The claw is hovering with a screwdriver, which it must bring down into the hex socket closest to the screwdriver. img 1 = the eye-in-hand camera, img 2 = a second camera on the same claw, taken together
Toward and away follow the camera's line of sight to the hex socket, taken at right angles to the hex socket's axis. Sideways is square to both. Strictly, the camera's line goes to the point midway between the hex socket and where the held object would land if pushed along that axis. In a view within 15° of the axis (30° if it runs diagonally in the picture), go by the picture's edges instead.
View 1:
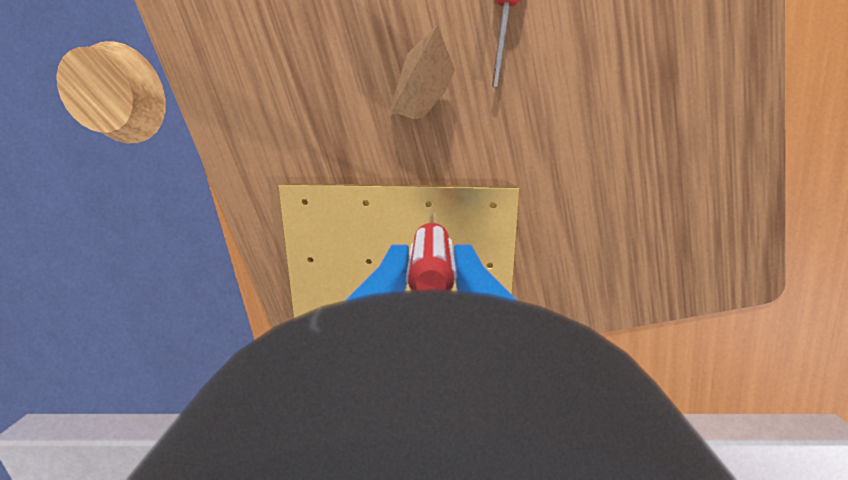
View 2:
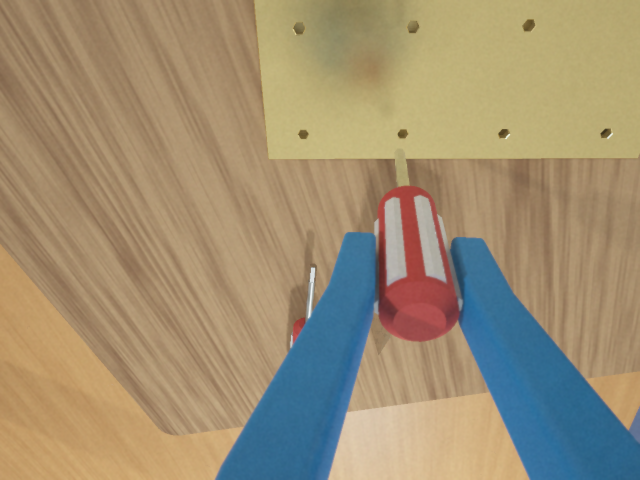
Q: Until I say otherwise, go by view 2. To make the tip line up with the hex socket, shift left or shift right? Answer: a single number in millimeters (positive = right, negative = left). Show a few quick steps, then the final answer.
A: Tip at [399, 152], hex socket at [402, 134]
Gap along the axis ≈ 21.8 mm
Pushed straight in, it lands at [393, 130]
Its miss has a component of 8.0 px left
Scale that way ≈ 2.48 px/mm
Offset = 8.0 / 2.48 = 3.2 mm
=> 3.2

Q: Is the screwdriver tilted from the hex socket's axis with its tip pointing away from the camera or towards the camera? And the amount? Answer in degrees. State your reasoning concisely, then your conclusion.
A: Tip at [399, 152]
50 mm back along its center line: [407, 218]
If it were straight, that would be at [420, 227]
The difference has a component of 11.3 px towards the camera
At about 2.93 px/mm, that's 11.3 / 2.93 = 3.9 mm
Its back end leans asin(3.9 / 50) = 4° that way, so its tip points away from the camera
=> away, 4°

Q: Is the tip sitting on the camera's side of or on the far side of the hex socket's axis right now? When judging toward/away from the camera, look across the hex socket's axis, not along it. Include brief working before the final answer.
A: Tip at [399, 152], hex socket at [402, 134]
Gap along the axis ≈ 21.8 mm
Pushed straight in, it lands at [393, 130]
Its miss has a component of 6.9 px towards the camera
Scale that way ≈ 2.25 px/mm
Offset = 6.9 / 2.25 = 3.1 mm
=> camera's side

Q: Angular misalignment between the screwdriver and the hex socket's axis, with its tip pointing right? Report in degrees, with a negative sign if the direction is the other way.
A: 3
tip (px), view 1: [432, 214]
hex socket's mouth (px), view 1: [428, 204]
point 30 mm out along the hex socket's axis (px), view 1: [423, 213]
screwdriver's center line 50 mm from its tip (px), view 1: [431, 242]
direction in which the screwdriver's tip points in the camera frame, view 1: [0.01, -0.33, 0.94]
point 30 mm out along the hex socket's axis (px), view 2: [413, 166]
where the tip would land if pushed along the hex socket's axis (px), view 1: [434, 207]
